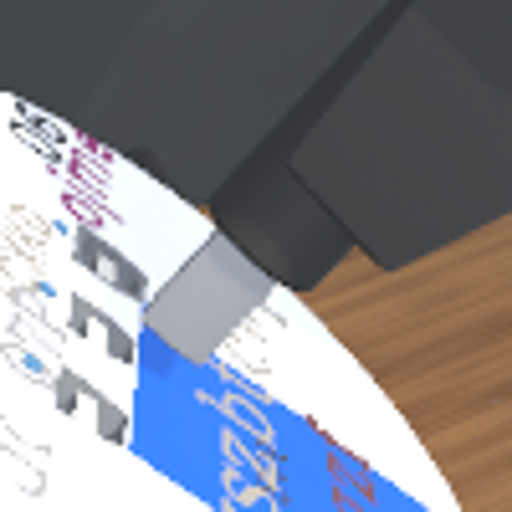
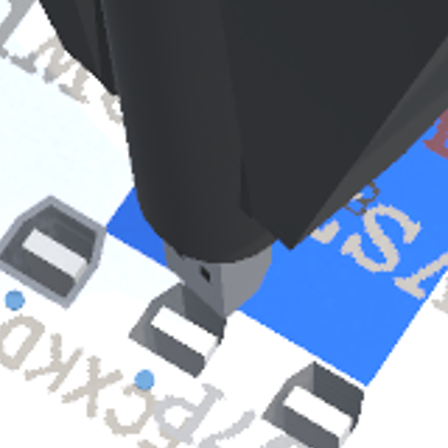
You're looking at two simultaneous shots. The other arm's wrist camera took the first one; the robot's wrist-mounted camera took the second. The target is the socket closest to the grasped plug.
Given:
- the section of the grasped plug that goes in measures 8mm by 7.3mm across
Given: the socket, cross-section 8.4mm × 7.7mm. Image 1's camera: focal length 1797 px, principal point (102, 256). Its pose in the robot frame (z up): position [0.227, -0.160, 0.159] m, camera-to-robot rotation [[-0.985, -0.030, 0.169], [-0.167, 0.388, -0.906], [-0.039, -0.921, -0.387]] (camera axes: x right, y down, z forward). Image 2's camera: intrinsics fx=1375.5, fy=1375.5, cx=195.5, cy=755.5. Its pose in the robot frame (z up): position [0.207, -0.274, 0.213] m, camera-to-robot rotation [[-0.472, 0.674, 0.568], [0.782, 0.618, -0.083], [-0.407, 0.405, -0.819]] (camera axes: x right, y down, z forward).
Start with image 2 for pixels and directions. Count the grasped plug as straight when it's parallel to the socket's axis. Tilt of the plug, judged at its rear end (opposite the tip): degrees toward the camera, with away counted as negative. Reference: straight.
-3°
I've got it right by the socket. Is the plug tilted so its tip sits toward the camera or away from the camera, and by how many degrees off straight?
Tip toward the camera, 3°
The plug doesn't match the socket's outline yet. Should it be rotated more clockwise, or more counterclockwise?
It should be rotated more counterclockwise.
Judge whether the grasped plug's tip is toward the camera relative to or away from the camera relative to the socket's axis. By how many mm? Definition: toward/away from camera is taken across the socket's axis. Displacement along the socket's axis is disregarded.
Away, 2.7 mm
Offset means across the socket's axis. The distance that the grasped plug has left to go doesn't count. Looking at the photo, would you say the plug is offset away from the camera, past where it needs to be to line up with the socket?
Yes
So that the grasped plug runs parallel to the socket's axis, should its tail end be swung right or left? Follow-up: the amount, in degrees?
Left, 1°
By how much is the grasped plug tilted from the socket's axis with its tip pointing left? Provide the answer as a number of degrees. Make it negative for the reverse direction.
+1
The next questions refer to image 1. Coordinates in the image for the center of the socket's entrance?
(101, 330)
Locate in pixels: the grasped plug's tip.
(174, 333)
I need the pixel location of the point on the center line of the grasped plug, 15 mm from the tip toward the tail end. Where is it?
(280, 220)
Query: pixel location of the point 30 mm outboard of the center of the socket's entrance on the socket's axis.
(303, 95)
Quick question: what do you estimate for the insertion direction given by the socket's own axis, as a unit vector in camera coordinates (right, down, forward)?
[-0.60, 0.72, 0.34]
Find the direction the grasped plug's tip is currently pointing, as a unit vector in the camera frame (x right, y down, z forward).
[-0.64, 0.70, 0.32]
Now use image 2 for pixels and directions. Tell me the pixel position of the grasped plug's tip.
(223, 269)
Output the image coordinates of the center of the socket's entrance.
(182, 326)
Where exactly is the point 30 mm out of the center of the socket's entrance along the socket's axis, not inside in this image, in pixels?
(151, 146)
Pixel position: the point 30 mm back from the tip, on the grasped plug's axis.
(204, 48)
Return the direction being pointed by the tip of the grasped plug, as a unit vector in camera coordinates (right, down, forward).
[0.07, 0.20, 0.98]
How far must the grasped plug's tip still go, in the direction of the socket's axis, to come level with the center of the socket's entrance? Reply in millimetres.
4.8 mm
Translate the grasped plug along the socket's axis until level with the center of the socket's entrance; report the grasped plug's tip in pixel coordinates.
(226, 294)
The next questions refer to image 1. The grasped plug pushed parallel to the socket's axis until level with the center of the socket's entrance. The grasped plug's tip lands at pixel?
(143, 368)
